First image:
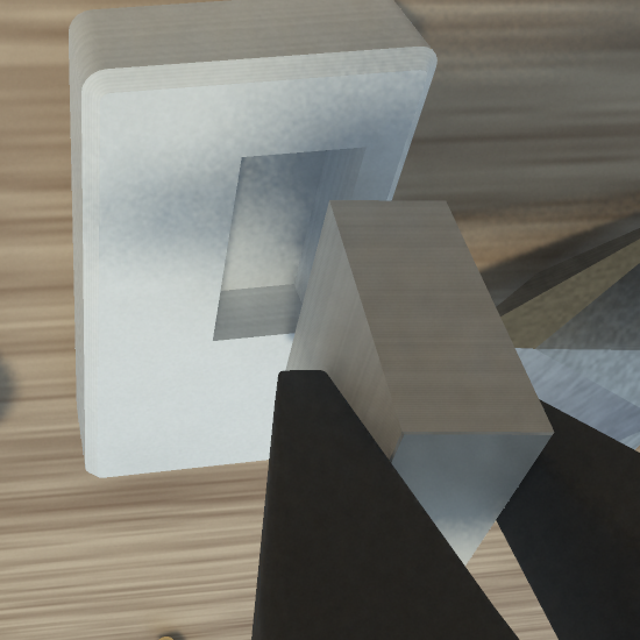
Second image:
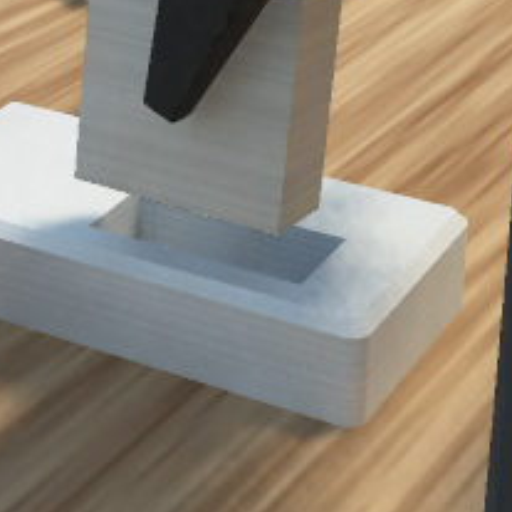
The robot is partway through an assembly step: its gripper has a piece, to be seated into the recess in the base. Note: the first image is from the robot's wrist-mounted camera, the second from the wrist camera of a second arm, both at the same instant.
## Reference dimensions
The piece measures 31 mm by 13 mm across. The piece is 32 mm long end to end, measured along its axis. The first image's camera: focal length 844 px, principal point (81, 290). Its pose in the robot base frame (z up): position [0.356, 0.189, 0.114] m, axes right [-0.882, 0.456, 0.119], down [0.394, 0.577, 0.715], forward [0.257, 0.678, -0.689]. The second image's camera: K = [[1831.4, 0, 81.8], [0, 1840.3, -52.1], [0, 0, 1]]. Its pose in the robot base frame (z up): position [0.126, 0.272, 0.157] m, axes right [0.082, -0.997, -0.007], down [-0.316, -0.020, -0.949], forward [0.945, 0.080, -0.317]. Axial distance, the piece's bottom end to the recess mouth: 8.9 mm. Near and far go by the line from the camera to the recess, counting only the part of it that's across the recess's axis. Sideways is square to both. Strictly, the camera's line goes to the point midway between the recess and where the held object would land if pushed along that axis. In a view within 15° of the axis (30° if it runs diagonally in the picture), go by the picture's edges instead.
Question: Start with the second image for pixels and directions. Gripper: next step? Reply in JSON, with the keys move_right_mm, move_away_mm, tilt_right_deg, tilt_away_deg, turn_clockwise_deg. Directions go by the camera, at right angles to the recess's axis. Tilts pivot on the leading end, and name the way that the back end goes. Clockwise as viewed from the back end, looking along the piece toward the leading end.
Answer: {"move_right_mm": 3.0, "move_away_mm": 6.3, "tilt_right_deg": -4, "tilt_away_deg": -6, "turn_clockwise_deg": 0}
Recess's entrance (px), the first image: (281, 254)
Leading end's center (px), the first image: (356, 296)
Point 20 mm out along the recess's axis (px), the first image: (330, 372)
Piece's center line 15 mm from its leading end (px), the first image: (385, 391)
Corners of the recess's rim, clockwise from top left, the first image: (241, 157), (366, 147), (313, 331), (212, 341)
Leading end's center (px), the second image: (195, 194)
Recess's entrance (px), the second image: (216, 232)
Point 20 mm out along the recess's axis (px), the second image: (218, 101)
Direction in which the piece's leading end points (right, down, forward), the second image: [-0.08, 0.97, 0.22]
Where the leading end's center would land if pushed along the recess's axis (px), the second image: (194, 253)
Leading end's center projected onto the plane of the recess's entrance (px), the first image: (332, 248)

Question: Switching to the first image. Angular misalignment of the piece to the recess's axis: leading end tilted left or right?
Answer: Right

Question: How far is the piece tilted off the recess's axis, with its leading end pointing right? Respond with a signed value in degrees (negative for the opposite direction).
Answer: 6
